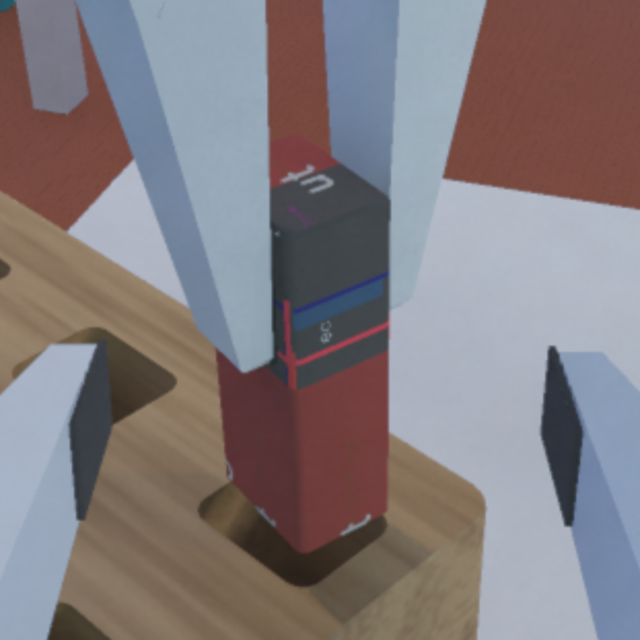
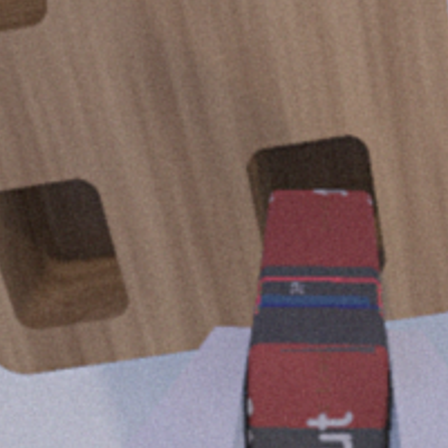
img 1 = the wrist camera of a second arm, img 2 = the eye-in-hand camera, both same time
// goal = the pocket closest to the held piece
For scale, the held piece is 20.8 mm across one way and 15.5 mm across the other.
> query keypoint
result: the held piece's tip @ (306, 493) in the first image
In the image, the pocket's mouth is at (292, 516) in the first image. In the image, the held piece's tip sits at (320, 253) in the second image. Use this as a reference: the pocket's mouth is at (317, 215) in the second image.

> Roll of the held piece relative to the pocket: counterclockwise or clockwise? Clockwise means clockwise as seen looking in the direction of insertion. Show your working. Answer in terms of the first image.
Across its tip, its midline runs from (264, 514) to (346, 474)
Matched to the pocket, that would run from (269, 519) to (341, 469)
So it's rolled about 10° clockwise
Final answer: clockwise
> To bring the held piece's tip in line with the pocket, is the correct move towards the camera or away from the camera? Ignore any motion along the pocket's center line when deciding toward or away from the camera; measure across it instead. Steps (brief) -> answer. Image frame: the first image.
The first image: tip at (306, 493), pocket at (292, 516)
The second image: tip at (320, 253), pocket at (317, 215)
Let g be the gap along the axis, d the offset away from the first image's camera, and s the offset to the right in the first image
s ≈ 2.2 mm
In the first image it looks 3.1 mm out along the axis: 0.71 g + 0.7 d - 0.01 s = 3.1
In the second image it looks 5.8 mm out along the axis: 0.35 g - 0.8 d + 0.49 s = 5.8
Solving: g = 7.1 mm, d = -2.8 mm
Final answer: away
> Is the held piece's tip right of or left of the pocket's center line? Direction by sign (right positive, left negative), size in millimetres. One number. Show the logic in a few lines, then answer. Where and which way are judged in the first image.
Tip at (306, 493), pocket at (292, 516)
Gap along the axis ≈ 7.1 mm
Pushed straight in, it lands at (307, 528)
Its miss has a component of 15.0 px right
Scale that way ≈ 6.74 px/mm
Offset = 15.0 / 6.74 = 2.2 mm
Final answer: 2.2
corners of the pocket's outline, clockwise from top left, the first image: (188, 509), (282, 447), (397, 523), (302, 594)
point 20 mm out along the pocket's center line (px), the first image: (286, 414)
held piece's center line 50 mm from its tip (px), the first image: (293, 195)
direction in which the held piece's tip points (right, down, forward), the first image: [0.01, 0.79, 0.61]
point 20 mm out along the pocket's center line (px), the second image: (316, 264)
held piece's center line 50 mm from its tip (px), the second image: (317, 419)
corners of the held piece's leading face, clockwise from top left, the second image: (273, 192), (368, 194), (364, 310), (274, 309)
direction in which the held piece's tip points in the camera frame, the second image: [-0.01, -0.45, 0.89]
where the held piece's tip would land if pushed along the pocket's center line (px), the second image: (320, 236)
